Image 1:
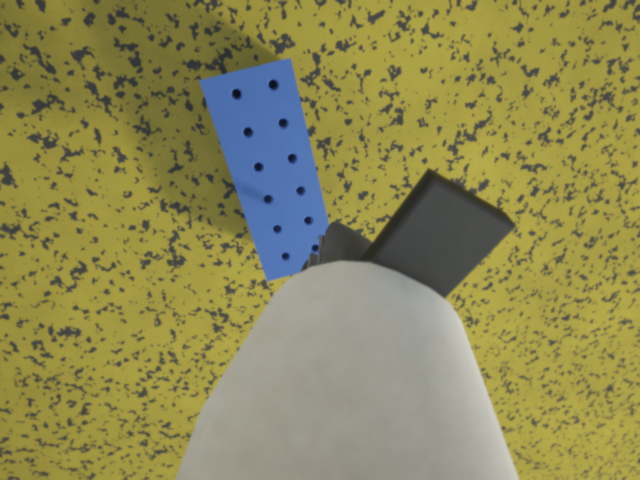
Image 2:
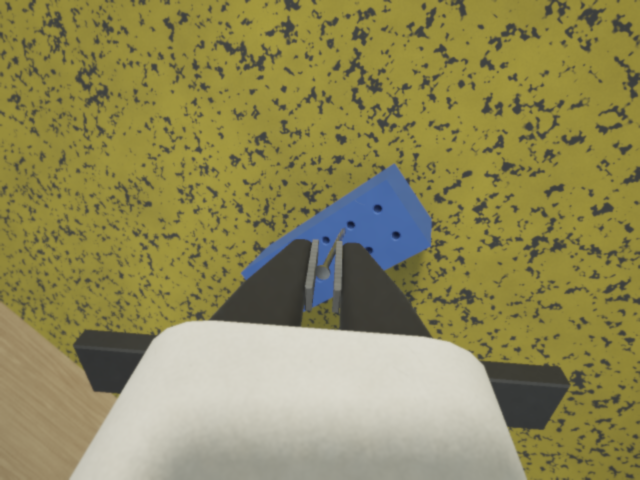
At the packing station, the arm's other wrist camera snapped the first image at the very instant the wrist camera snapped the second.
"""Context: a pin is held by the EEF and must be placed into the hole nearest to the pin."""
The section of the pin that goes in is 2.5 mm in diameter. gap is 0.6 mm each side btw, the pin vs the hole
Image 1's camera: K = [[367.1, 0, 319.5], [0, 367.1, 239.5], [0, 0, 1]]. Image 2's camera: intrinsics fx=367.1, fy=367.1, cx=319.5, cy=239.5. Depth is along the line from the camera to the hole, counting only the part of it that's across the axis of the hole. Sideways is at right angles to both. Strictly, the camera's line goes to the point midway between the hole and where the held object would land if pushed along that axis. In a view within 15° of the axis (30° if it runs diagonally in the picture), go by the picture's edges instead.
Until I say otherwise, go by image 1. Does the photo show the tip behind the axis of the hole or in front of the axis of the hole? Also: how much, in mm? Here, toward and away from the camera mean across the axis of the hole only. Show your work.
Image 1: tip at (319, 234), hole at (308, 220)
Image 2: tip at (345, 227), hole at (350, 225)
Let g be the gap along the axis, d the offset away from image 1's camera, and s the offset to the right in image 1
s ≈ 2.7 mm
In image 1 it looks 7.6 mm out along the axis: 0.38 g + 0.92 d - 0.02 s = 7.6
In image 2 it looks 1.9 mm out along the axis: 0.39 g - 0.87 d - 0.32 s = 1.9
Solving: g = 13.3 mm, d = 2.8 mm
So: Behind, 2.8 mm
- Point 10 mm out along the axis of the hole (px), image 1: (311, 228)
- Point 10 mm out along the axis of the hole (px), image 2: (346, 233)
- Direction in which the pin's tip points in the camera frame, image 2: [0.27, -0.45, 0.85]
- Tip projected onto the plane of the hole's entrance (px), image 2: (351, 217)
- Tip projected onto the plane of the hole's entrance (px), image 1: (315, 223)

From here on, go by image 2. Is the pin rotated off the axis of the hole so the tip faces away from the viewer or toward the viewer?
Toward
